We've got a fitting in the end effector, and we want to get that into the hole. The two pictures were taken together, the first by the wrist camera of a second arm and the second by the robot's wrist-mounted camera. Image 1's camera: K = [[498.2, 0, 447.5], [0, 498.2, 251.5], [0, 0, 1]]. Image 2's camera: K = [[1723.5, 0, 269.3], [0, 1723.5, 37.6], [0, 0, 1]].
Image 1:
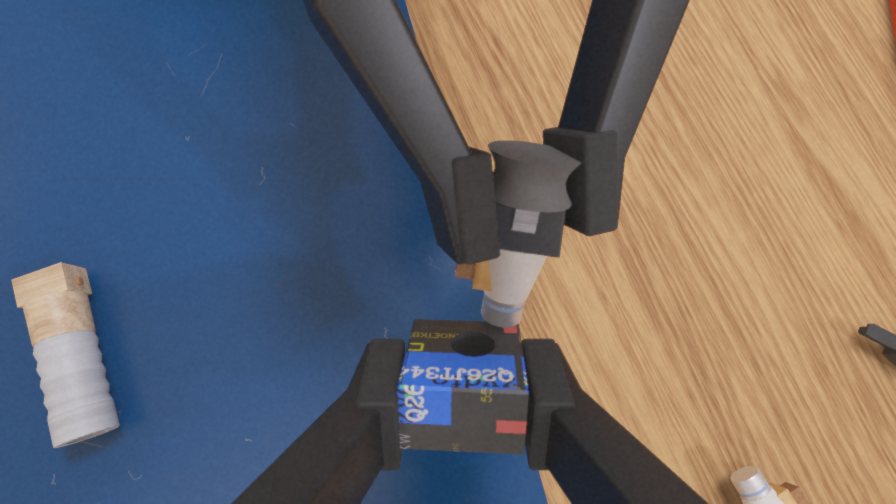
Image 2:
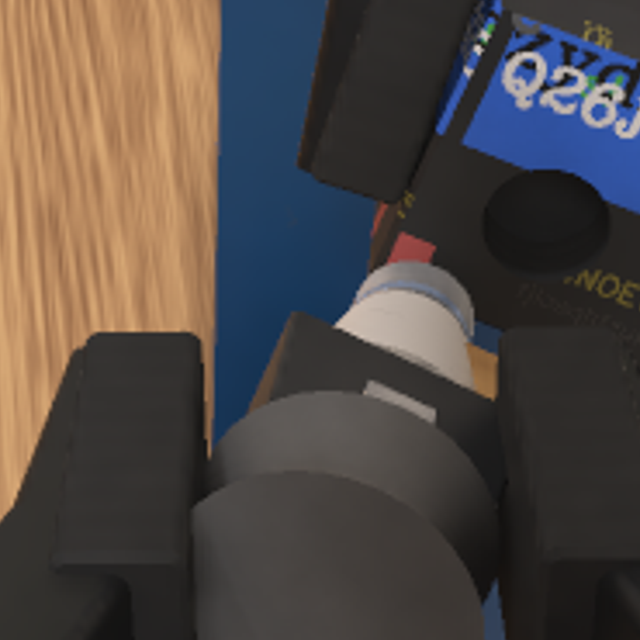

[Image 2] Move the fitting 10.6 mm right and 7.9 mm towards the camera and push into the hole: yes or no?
No. Tilt the fitting's rear end 6° right and 5° away from the camera, pivoting on its tip. Then make that move, and push it straight in.
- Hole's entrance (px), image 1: x=472, y=343
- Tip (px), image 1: x=500, y=316
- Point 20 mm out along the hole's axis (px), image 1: x=475, y=263
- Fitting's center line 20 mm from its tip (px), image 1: x=515, y=243
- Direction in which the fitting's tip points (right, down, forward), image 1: [-0.13, 0.90, 0.42]
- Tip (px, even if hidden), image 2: x=414, y=314
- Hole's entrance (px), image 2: x=546, y=226
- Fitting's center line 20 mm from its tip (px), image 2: x=375, y=437
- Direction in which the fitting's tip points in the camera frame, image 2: [0.22, -0.29, 0.93]
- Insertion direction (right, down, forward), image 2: [0.11, -0.37, 0.92]
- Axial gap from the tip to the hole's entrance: 0.8 mm
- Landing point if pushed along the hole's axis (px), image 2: x=415, y=309
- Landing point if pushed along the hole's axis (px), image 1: x=500, y=319

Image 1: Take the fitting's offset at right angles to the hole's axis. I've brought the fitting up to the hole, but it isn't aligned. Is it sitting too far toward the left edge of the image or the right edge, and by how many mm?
The right edge, 6.3 mm

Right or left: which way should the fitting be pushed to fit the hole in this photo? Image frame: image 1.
It should be pushed to the left.

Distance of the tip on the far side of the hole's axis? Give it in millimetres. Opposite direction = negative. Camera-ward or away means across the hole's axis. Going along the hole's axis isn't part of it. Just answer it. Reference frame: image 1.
11.7

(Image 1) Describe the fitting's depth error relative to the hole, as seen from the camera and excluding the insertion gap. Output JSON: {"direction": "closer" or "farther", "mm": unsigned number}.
{"direction": "farther", "mm": 11.7}

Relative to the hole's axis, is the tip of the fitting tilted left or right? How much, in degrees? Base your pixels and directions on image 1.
7° left

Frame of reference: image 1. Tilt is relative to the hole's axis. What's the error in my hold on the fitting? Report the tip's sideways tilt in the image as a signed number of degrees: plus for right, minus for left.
-7°
